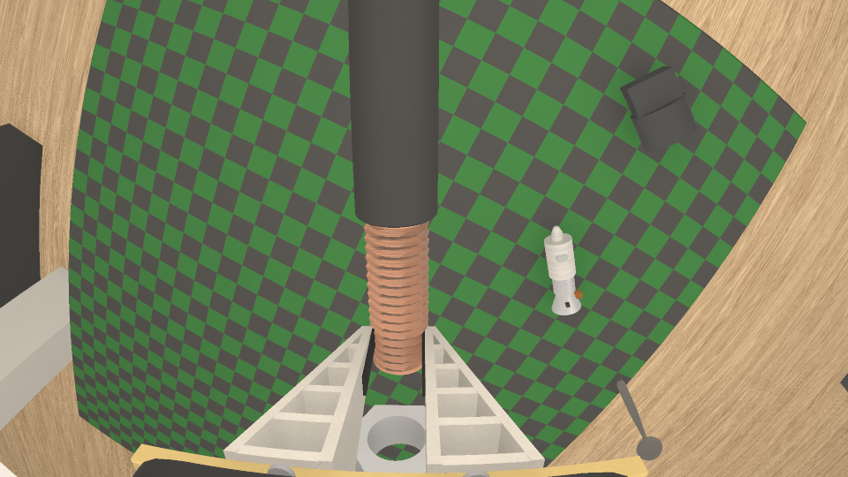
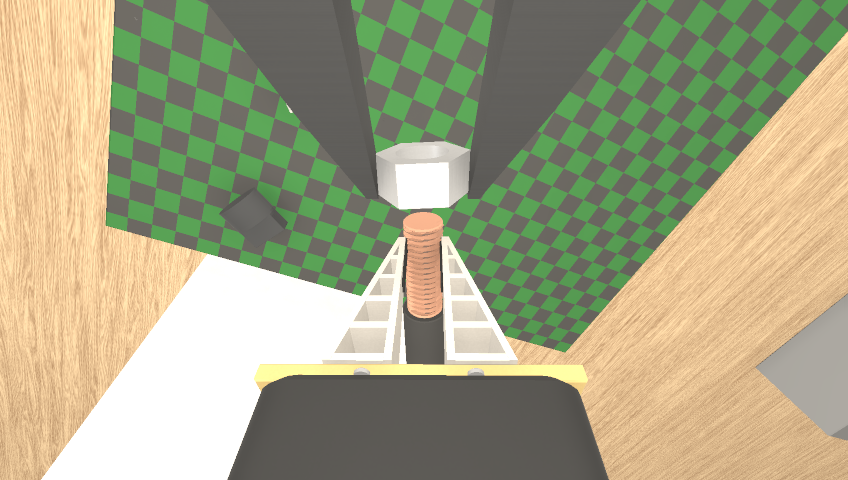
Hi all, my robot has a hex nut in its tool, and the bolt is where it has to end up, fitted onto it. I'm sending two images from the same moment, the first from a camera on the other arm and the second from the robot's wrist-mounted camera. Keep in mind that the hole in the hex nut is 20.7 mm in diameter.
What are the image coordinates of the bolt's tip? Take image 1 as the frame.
[400, 358]
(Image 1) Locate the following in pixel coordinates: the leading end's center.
[396, 437]
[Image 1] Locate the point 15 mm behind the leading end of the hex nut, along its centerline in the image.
[399, 461]
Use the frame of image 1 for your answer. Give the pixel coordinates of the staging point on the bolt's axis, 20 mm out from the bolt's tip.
[401, 399]
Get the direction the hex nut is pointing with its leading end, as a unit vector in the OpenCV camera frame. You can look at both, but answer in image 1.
[-0.03, -0.90, -0.44]
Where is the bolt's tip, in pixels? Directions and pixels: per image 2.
[422, 220]
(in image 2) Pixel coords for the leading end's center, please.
[424, 193]
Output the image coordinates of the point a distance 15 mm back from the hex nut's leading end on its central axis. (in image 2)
[422, 156]
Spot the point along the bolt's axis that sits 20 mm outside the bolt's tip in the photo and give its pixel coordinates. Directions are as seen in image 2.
[422, 181]
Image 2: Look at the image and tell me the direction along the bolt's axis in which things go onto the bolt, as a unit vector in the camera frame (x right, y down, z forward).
[0.02, 0.86, 0.51]
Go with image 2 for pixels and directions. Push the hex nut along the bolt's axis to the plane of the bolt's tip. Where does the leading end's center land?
[424, 239]
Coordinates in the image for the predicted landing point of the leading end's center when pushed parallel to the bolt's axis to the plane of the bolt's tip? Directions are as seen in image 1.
[394, 392]
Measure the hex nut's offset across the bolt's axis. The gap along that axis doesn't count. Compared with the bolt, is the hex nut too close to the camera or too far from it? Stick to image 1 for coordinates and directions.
Too close
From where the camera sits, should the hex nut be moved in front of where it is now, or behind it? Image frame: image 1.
behind
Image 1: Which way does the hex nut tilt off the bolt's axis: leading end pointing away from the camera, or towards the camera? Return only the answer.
towards
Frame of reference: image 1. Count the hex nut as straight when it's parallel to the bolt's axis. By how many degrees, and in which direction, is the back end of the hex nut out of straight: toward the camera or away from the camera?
3.0°, away from the camera
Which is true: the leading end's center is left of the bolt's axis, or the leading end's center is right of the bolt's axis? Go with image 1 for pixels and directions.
left
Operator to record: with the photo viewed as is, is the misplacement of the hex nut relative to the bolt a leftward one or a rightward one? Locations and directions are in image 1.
Leftward
